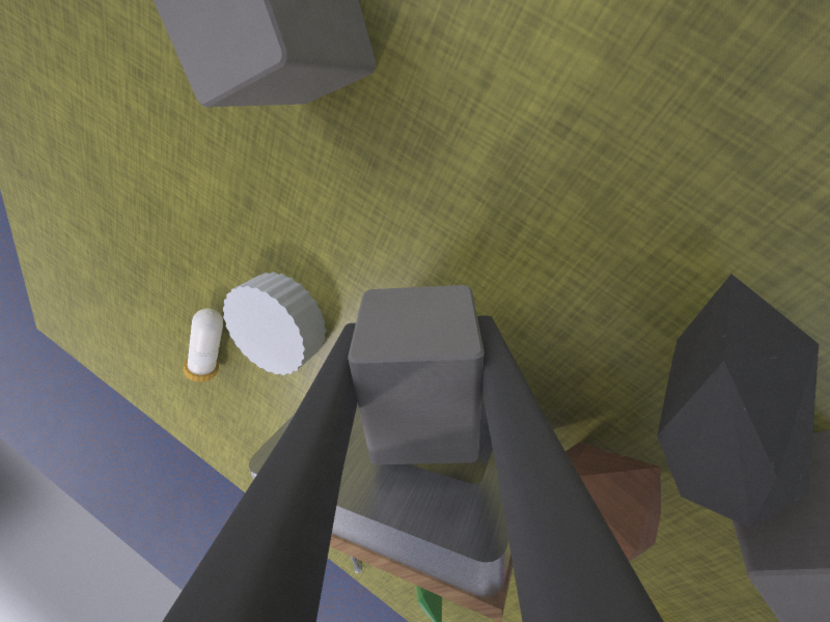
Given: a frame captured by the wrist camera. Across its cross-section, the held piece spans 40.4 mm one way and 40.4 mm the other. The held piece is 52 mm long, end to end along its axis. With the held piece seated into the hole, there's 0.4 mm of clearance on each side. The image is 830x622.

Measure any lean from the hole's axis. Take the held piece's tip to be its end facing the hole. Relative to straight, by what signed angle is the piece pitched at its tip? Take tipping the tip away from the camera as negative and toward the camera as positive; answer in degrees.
-7.5°
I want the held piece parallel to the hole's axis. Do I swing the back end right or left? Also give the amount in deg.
0.3° left
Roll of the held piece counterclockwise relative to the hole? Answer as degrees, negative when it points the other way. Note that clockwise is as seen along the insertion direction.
+22.5
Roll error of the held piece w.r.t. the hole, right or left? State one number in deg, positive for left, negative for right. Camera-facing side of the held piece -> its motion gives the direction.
-22.5
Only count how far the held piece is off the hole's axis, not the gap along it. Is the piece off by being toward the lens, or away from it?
Toward the lens, 1.5 mm.
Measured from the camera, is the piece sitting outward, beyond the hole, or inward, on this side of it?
Inward
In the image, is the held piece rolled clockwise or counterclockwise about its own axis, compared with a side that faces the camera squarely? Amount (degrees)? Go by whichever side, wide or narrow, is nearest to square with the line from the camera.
3.4° clockwise
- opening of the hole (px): (445, 432)
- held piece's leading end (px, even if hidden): (424, 420)
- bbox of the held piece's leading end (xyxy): [372, 384, 476, 464]
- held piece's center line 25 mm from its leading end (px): (420, 376)
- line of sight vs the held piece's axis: 39.2°
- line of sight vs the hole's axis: 45.1°
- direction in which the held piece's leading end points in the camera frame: [0.06, 0.82, 0.57]
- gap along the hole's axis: 8.3 mm
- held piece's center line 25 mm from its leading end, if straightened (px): (420, 370)
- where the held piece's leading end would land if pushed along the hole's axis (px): (425, 435)
